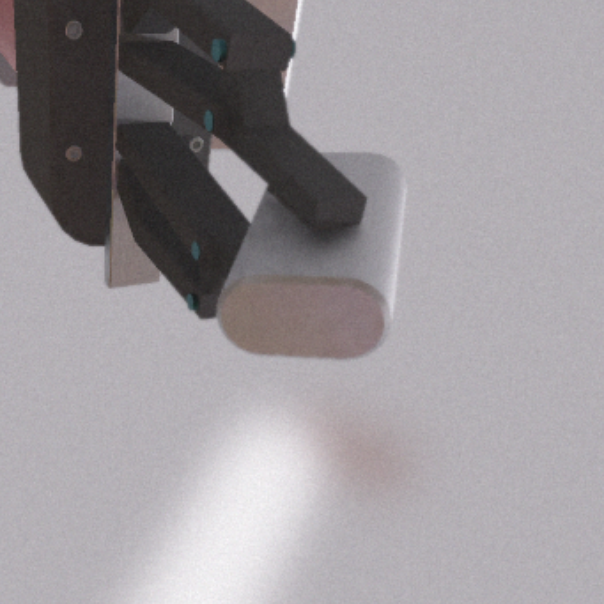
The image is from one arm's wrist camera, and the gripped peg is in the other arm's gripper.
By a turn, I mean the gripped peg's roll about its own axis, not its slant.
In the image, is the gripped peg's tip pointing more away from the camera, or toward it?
toward

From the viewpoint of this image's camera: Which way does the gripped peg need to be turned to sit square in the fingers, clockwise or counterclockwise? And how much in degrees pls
clockwise, 10 deg

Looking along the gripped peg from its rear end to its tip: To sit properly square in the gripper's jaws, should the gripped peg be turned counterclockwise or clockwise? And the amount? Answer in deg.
counterclockwise, 10 deg

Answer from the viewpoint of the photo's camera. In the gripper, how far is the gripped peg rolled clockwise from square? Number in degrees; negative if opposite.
-10

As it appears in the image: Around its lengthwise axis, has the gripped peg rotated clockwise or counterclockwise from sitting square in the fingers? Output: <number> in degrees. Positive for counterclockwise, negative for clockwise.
10
